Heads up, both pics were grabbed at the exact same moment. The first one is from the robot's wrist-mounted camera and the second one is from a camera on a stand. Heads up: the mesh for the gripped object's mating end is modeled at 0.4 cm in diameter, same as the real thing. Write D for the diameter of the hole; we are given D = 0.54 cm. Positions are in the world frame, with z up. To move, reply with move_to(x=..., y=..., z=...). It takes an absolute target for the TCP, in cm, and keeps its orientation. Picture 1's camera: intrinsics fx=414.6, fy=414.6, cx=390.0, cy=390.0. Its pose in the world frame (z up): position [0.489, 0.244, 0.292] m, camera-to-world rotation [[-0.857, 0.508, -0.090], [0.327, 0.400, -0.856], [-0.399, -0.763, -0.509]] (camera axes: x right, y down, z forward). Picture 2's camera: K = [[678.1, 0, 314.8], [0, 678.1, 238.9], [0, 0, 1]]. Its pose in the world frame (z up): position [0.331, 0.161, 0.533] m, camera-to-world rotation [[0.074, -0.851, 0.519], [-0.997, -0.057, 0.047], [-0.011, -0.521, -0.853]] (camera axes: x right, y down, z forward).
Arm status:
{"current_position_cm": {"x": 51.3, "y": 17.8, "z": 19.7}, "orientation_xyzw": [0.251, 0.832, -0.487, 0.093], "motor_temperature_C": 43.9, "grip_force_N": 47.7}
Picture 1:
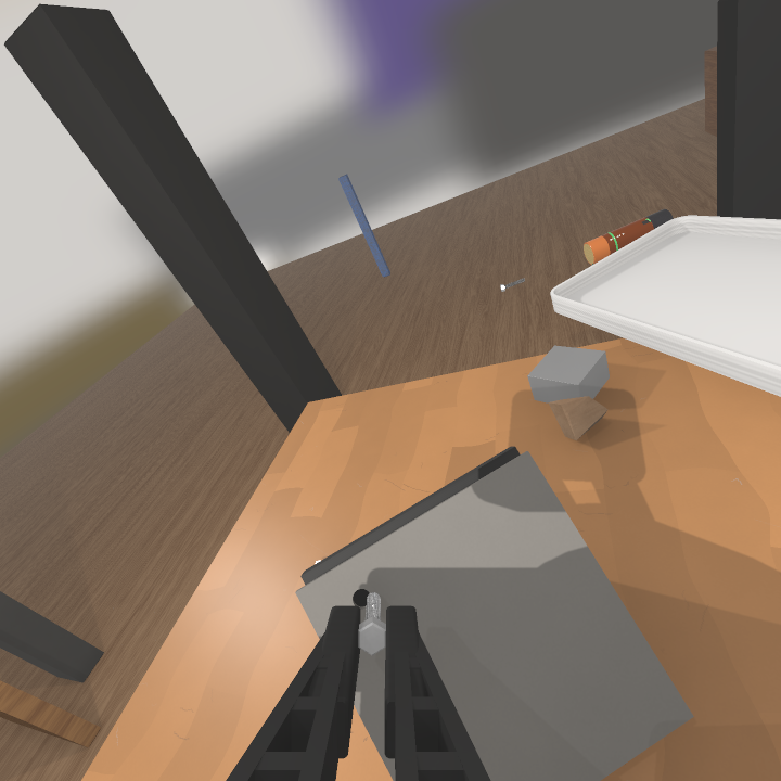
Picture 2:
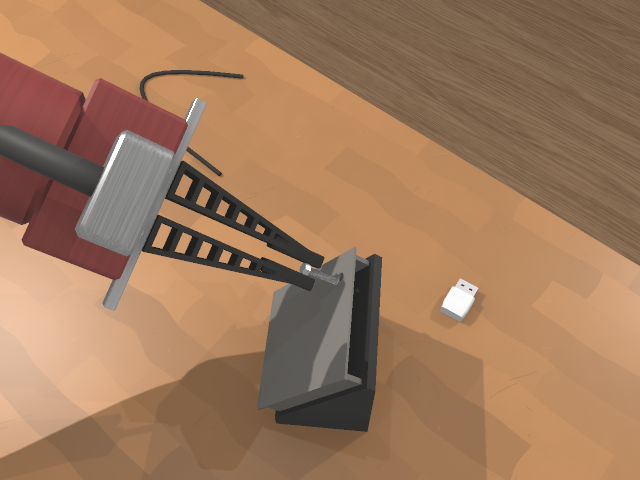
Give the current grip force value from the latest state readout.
47.7 N

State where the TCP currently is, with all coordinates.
{"x": 51.3, "y": 17.8, "z": 19.7}
